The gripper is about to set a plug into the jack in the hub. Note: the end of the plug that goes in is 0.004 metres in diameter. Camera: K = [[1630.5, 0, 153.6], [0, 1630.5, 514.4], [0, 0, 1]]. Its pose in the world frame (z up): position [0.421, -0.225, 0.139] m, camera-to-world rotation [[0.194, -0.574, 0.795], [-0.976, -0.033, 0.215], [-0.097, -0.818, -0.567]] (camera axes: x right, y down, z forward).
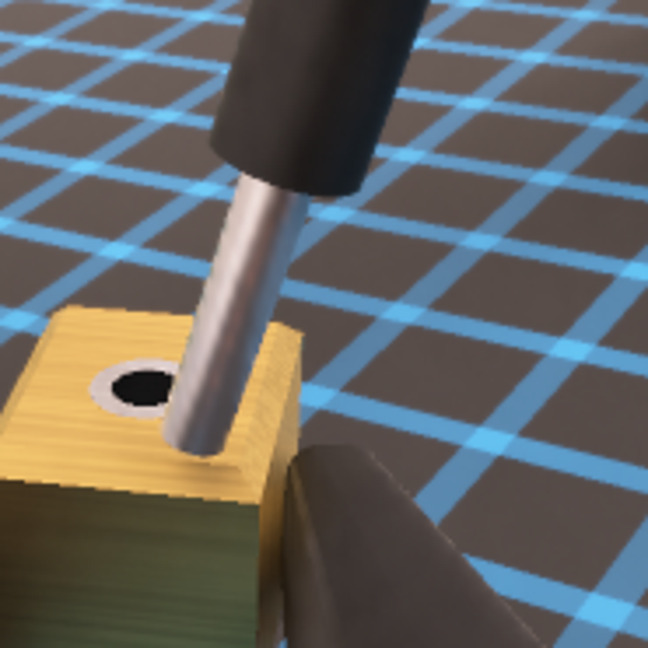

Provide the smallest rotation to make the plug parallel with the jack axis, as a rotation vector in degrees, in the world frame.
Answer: [-16, -5, 0]
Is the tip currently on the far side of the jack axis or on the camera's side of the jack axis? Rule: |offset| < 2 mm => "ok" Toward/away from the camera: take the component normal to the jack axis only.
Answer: camera's side
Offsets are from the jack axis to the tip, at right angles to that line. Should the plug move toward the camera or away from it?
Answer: away
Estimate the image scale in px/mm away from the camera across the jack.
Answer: 8.1
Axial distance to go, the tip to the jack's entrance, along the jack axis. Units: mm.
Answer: 2 mm
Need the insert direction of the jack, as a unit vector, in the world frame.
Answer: [-0.01, 0.08, -1.00]
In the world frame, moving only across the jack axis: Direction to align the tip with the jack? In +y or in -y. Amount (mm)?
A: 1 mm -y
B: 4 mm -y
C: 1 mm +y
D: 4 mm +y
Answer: D
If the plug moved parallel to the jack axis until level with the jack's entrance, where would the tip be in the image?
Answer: (189, 474)
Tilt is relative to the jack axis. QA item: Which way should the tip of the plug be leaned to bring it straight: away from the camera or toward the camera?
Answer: The tip should be leaned 2° away from the camera.
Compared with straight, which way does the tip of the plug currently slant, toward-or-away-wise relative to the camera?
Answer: Toward the camera
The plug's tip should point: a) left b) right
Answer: b
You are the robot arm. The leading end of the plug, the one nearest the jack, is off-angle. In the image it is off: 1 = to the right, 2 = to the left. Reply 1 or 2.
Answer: 2
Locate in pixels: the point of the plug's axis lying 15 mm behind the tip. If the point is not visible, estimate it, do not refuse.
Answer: (267, 212)
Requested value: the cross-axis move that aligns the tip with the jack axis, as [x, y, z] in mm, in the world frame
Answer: [9.2, 4.4, 0.3]
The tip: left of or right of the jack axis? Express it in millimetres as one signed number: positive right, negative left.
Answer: 3
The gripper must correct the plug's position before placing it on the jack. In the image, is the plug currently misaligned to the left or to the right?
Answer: To the right
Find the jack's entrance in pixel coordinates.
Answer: (147, 388)
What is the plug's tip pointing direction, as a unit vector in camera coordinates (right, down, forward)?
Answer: [-0.27, 0.80, 0.53]
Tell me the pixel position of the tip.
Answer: (189, 445)
